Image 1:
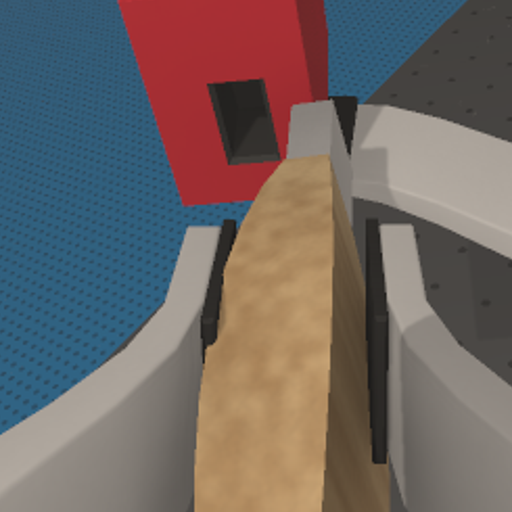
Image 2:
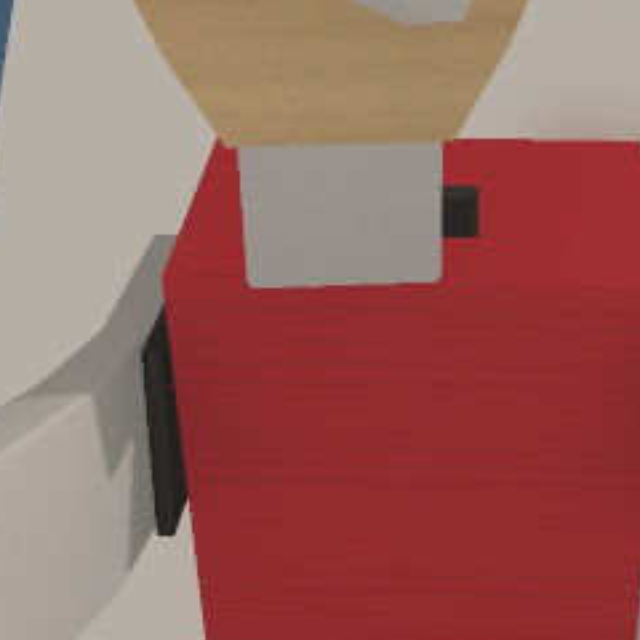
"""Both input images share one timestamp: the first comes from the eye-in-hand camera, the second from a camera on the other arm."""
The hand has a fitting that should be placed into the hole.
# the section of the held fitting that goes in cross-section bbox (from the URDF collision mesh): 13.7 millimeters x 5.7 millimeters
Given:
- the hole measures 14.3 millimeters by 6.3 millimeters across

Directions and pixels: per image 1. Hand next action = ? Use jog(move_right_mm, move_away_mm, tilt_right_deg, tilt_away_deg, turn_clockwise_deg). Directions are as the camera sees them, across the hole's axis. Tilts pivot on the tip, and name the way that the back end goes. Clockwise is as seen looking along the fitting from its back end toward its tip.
jog(-10.9, 0.1, 2, 0, 6)
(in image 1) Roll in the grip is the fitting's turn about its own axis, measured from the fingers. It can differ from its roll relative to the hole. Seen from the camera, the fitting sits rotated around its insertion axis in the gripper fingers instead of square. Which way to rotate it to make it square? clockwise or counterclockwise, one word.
clockwise
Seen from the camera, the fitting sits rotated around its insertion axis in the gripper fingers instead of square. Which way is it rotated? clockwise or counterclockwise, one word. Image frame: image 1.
counterclockwise
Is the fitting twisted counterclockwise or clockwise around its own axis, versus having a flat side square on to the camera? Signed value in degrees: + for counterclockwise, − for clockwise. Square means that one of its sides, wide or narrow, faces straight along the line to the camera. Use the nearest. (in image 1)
+14.7
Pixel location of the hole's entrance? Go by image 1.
(245, 123)
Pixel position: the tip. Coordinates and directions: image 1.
(323, 136)
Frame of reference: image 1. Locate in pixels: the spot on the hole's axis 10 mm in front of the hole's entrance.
(240, 175)
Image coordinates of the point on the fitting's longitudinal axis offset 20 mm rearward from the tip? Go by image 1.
(316, 249)
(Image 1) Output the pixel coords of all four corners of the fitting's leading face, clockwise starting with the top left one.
(293, 104), (332, 99), (351, 166), (314, 170)
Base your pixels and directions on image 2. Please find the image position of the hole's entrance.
(382, 209)
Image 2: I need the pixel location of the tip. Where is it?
(345, 264)
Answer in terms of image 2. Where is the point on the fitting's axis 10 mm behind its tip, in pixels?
(341, 142)
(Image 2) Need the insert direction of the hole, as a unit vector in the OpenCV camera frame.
[-0.01, 0.89, 0.45]
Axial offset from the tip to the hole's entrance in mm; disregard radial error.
2 mm
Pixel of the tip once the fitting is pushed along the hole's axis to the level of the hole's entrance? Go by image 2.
(346, 286)
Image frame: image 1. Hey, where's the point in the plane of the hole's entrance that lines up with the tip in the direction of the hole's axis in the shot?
(323, 126)
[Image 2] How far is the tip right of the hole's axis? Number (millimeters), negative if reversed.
-3
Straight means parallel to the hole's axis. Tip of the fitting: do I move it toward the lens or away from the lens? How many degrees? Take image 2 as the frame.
Away from the lens, 2.2°
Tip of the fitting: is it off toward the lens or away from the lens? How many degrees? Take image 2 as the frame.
Toward the lens, 2.2°
